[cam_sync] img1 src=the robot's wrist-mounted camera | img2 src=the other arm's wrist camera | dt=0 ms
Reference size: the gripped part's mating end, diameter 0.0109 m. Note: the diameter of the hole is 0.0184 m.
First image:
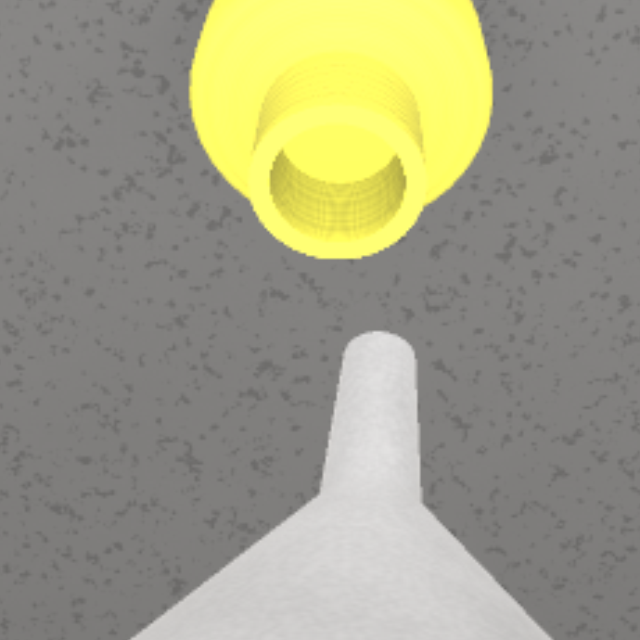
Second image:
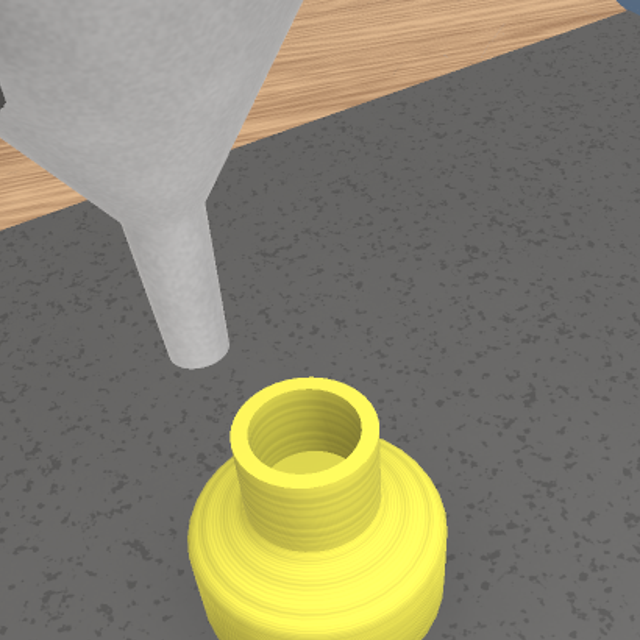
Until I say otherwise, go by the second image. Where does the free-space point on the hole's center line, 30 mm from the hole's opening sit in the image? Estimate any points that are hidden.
[286, 281]

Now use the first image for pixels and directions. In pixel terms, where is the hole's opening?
[337, 184]

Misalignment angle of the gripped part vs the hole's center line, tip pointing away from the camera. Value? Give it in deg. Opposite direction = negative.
-4

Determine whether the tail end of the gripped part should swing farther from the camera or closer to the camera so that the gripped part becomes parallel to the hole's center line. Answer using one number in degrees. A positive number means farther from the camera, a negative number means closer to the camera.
-4

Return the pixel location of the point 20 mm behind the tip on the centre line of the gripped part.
[370, 492]

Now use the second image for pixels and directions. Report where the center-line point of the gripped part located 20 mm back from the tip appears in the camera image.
[166, 226]

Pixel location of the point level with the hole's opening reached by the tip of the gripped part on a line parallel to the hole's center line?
[220, 443]

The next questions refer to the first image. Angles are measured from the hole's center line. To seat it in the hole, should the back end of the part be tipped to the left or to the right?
right

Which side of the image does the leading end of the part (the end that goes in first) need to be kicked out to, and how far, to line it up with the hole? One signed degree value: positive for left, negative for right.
3°

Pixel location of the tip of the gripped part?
[379, 359]

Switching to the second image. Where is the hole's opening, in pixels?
[304, 429]

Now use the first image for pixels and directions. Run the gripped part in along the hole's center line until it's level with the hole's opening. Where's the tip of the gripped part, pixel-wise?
[377, 261]

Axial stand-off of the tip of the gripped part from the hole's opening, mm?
20.5 mm

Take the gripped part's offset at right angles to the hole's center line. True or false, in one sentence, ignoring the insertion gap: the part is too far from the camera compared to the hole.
True, it is too far from the camera.

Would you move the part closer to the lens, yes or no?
Yes

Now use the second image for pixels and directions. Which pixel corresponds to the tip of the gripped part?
[199, 349]
